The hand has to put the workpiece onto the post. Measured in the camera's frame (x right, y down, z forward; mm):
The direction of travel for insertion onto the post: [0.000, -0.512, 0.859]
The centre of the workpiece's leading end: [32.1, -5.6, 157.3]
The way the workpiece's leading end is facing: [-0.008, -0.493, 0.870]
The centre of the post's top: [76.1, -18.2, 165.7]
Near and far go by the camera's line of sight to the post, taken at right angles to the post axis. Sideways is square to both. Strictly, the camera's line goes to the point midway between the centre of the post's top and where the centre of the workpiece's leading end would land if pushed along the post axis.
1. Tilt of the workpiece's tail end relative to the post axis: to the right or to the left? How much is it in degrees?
1 degree right
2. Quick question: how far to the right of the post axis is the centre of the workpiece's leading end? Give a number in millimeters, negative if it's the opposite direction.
-39.2
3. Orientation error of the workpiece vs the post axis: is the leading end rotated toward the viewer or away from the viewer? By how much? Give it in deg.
1 degree away
